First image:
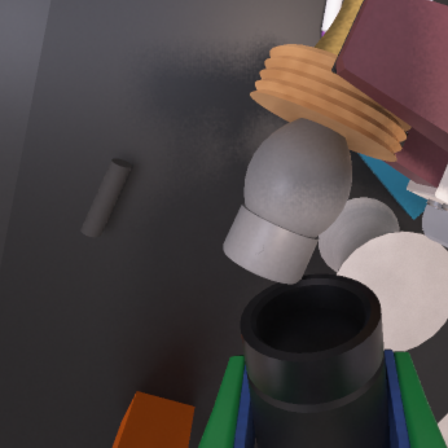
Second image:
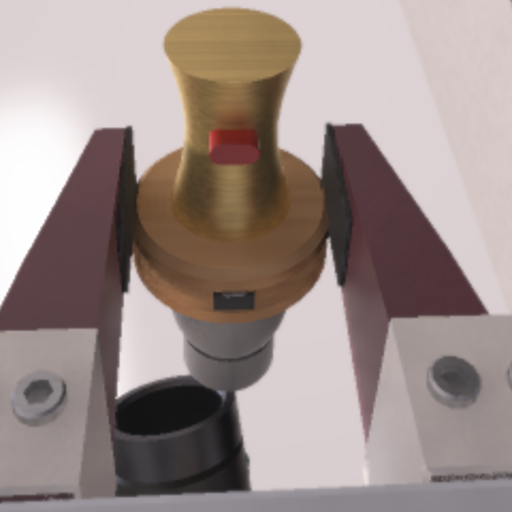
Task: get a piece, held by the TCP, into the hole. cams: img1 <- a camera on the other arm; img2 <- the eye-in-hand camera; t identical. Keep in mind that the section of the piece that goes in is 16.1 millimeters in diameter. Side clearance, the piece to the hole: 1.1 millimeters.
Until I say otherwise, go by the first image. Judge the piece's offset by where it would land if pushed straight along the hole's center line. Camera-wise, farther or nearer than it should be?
Farther

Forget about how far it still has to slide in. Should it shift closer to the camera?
Yes

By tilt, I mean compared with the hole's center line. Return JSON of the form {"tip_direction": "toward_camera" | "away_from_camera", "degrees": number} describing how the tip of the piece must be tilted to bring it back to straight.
{"tip_direction": "away_from_camera", "degrees": 12}

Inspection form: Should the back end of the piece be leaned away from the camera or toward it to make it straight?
The back end should be leaned 12° toward the camera.

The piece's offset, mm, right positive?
-7.7 mm

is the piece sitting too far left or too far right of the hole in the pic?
too far left

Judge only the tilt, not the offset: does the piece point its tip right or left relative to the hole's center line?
Left

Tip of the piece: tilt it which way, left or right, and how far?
31° to the right
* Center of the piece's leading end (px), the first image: (261, 263)
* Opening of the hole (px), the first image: (310, 310)
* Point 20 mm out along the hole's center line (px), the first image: (298, 195)
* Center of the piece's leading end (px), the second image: (228, 353)
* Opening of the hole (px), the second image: (168, 405)
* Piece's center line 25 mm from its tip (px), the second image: (229, 257)
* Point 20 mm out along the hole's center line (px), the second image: (149, 291)
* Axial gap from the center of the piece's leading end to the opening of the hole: 4.3 mm
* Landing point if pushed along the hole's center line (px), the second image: (232, 377)
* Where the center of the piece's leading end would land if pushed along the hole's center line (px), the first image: (263, 284)
